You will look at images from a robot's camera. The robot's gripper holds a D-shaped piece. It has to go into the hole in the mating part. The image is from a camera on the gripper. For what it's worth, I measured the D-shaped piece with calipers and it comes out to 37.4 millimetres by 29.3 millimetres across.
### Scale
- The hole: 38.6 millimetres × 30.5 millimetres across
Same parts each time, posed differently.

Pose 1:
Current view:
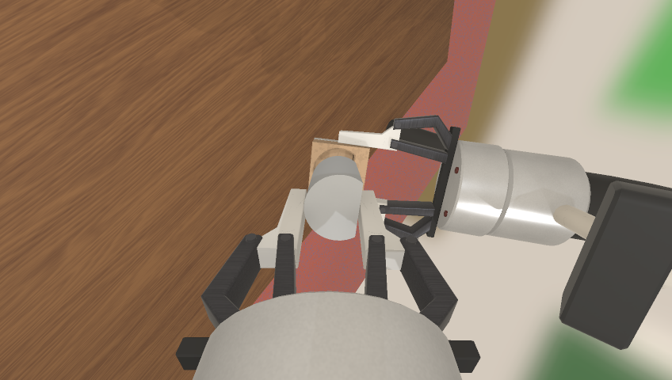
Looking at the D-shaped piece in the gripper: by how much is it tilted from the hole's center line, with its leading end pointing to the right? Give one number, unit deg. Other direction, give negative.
0

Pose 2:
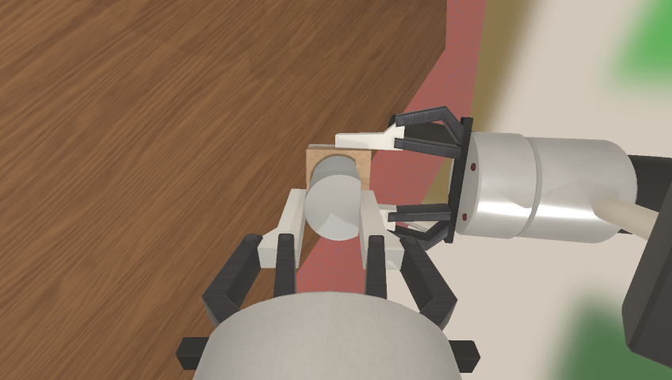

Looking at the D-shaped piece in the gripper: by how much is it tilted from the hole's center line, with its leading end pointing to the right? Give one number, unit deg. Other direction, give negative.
0

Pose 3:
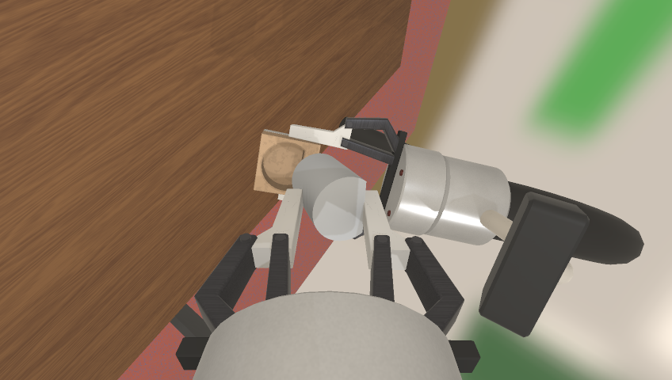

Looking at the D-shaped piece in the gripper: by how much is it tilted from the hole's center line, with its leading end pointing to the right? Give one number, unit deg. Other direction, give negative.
-11

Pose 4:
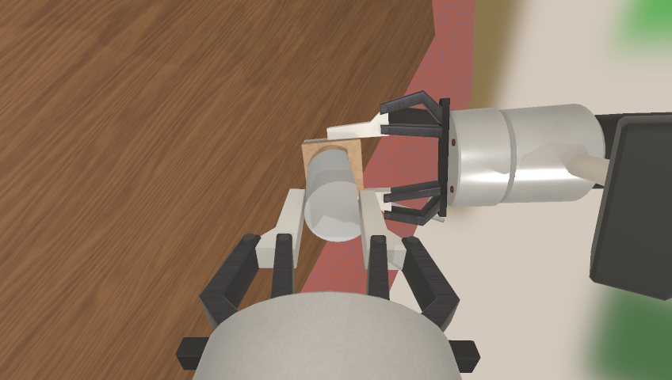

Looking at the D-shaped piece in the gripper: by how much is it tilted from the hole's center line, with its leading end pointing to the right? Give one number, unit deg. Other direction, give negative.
-3

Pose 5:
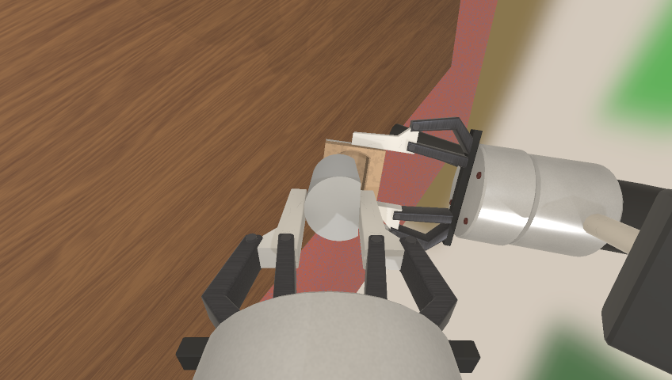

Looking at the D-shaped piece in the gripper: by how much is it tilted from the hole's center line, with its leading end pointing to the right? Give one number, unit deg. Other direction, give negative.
0

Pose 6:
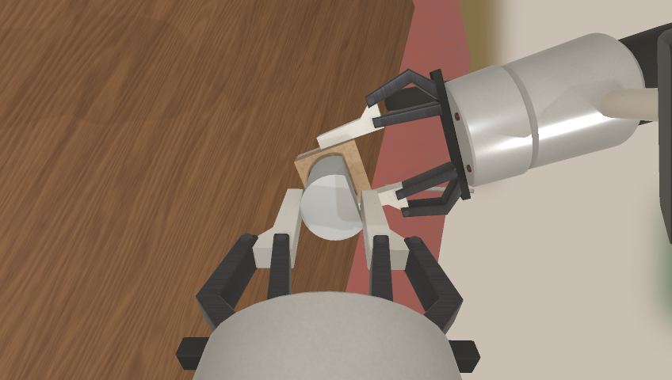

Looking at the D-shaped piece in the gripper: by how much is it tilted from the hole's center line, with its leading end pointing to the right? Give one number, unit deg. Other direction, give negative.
0

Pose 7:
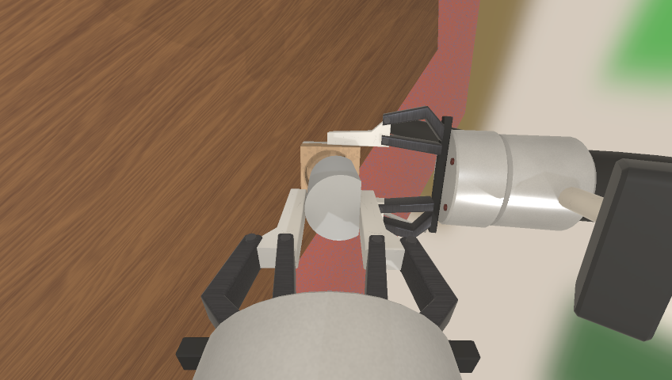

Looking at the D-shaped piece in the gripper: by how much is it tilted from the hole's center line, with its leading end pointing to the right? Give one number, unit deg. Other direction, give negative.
-1

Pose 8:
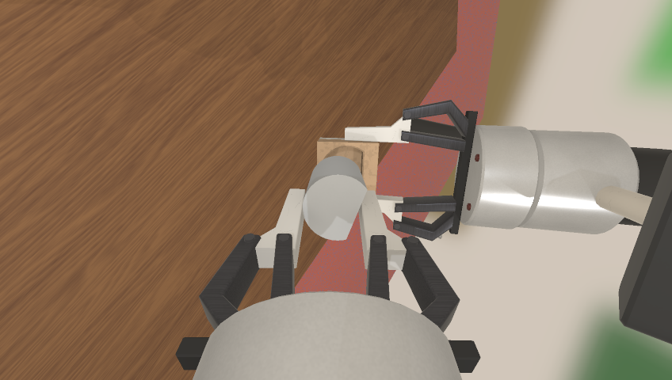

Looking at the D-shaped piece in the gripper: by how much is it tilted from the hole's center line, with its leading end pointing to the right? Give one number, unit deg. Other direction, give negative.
-2
